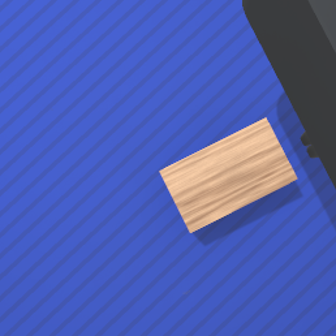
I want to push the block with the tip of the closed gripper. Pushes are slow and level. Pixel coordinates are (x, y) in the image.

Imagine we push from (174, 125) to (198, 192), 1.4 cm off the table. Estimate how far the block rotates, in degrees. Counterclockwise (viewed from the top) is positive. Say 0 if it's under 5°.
35
